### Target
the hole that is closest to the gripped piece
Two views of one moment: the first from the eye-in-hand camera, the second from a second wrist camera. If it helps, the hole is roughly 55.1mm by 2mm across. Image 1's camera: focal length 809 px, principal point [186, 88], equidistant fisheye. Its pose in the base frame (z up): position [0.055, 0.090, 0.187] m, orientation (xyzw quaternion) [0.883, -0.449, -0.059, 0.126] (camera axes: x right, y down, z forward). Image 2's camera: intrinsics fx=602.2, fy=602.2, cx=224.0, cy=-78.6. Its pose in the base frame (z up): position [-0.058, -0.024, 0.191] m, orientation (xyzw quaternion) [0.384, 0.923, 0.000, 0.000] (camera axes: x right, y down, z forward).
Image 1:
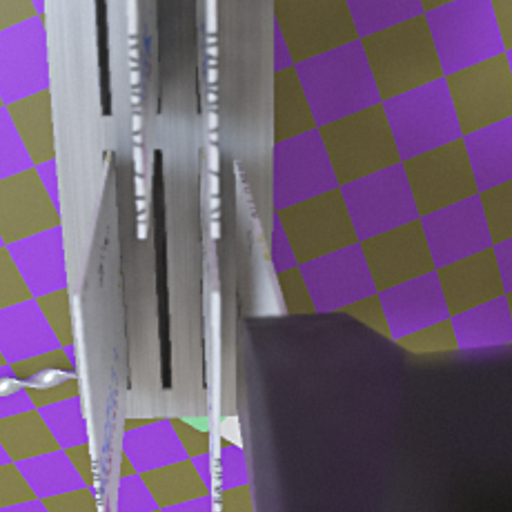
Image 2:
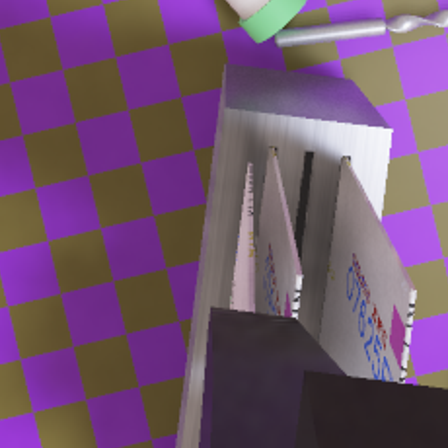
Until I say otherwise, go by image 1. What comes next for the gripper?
Swing the gripped piece's rear end 2 degrees left, pivoting on its tip. Move the gripped piece 14.6 mm left and 0.6 mm to the far side. Then push it straight in.
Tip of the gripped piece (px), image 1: [238, 291]
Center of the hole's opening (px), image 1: [161, 279]
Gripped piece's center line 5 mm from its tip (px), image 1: [240, 305]
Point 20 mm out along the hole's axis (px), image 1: [159, 334]
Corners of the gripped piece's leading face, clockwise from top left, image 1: [235, 167], [240, 166], [239, 397], [235, 398]
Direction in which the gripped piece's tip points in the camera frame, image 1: [-0.05, -0.27, 0.96]
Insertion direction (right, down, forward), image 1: [-0.01, -0.28, 0.96]
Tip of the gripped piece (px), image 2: [235, 279]
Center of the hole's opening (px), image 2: [295, 265]
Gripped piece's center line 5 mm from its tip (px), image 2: [234, 293]
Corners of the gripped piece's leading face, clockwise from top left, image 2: [247, 168], [251, 169], [223, 390], [219, 389]
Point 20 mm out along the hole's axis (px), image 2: [306, 320]
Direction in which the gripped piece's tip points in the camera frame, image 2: [0.04, 0.00, 1.00]
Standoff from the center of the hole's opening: 7.2 mm
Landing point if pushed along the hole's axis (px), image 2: [234, 261]
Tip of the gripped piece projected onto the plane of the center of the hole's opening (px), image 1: [235, 273]
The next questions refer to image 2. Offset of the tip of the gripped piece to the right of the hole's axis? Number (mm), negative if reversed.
-14.4
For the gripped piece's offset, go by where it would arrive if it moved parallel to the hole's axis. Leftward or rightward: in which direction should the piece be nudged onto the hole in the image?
Rightward
